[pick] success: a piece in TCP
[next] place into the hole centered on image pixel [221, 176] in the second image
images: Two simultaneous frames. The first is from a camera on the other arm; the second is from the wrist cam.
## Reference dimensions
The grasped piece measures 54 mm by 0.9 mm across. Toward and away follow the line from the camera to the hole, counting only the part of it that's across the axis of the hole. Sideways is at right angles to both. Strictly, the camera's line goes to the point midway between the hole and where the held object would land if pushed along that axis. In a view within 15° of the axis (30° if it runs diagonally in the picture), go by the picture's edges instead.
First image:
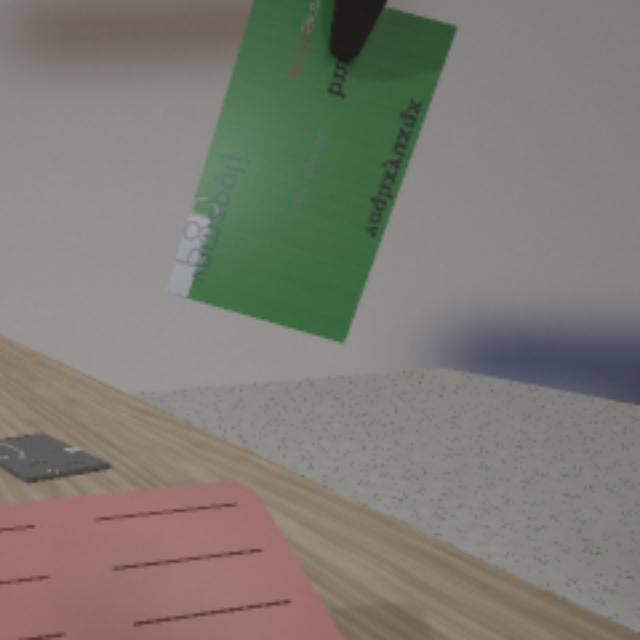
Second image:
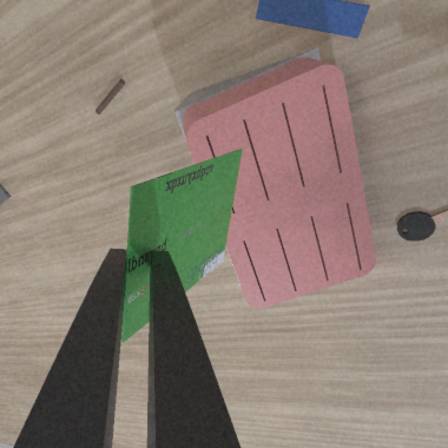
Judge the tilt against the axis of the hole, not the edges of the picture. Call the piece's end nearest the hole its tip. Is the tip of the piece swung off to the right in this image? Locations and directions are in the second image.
Yes.

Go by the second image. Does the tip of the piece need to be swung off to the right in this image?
No.

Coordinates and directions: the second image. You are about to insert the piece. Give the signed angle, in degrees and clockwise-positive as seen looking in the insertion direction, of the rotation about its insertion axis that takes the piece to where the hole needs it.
-26°

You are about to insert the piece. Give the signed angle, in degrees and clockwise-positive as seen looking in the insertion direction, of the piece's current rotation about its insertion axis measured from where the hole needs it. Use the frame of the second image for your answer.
+26°

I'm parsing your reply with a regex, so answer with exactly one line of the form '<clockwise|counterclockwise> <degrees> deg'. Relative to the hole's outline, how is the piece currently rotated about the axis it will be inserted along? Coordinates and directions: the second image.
clockwise 26 deg

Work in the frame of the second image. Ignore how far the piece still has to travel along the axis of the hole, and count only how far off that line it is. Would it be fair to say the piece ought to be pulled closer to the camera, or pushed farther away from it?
pushed

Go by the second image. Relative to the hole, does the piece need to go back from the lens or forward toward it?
Back from the lens, 12.7 mm.

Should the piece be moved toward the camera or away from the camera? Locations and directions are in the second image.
away from the camera

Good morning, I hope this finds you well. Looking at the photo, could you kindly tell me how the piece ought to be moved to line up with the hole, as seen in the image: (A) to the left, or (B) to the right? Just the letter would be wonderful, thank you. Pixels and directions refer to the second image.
B

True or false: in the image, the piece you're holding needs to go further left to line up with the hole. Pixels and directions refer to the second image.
False

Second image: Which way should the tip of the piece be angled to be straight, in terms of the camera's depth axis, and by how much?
Toward the camera, 21°

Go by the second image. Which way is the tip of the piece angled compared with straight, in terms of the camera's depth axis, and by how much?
Away from the camera, 21°
